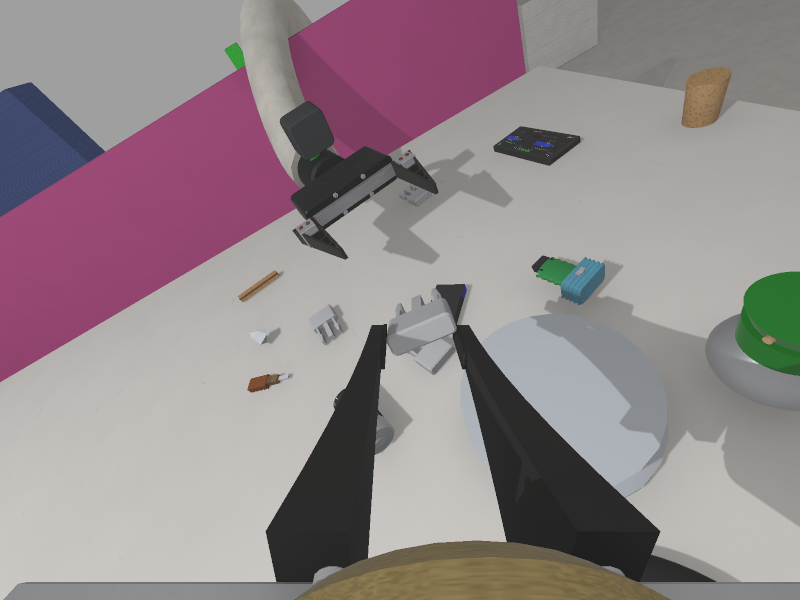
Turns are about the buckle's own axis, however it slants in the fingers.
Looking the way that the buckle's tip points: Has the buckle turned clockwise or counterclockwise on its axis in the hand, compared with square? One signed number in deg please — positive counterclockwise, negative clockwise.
25.2

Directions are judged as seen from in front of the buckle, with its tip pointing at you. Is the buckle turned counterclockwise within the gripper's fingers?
No
